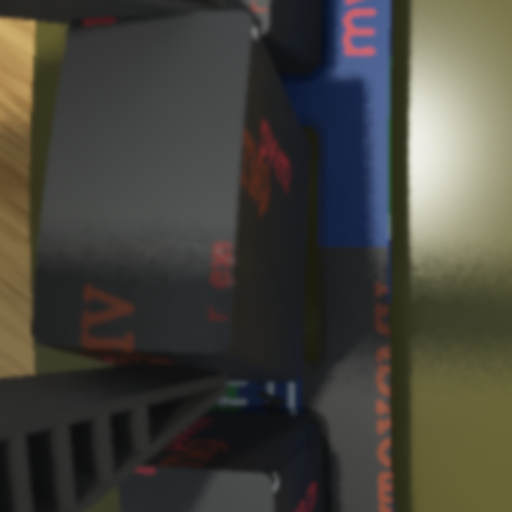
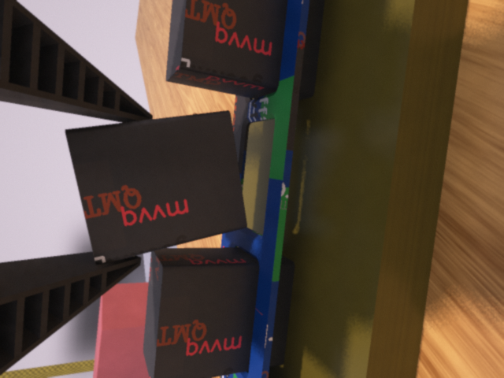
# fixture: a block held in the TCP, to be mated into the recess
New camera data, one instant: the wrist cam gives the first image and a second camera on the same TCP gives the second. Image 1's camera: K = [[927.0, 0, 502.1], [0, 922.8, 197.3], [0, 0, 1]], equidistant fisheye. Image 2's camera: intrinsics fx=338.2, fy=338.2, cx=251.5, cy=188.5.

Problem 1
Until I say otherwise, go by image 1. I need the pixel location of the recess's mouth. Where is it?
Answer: (245,245)
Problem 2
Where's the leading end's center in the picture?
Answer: (233,257)
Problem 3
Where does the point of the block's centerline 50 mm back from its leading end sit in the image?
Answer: (161,192)
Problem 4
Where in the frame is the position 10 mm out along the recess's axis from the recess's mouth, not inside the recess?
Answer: (232,248)
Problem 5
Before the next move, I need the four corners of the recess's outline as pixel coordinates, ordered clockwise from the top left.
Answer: (178,126), (317,124), (318,366), (180,361)
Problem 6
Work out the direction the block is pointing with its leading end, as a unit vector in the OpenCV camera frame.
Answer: [-0.05, 0.26, 0.96]
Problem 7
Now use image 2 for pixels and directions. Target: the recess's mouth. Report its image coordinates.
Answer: (251,175)
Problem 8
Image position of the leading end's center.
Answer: (228,169)
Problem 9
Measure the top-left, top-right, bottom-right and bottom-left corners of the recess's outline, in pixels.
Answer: (243,122), (273,116), (260,237), (233,223)
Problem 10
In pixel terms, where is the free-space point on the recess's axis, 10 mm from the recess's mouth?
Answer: (231,173)
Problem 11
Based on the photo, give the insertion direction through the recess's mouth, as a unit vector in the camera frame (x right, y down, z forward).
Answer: [0.90, 0.06, 0.43]
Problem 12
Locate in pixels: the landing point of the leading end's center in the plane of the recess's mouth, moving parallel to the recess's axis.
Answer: (251,171)
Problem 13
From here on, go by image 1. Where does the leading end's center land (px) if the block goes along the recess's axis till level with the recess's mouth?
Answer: (249,254)
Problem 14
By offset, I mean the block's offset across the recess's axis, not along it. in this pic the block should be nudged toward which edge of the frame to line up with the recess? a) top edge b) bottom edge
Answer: a
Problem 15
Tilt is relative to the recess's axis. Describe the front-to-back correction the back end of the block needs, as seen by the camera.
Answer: Leaning away from the camera
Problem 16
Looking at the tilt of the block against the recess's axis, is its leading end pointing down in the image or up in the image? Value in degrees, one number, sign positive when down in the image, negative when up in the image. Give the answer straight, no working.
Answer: 14
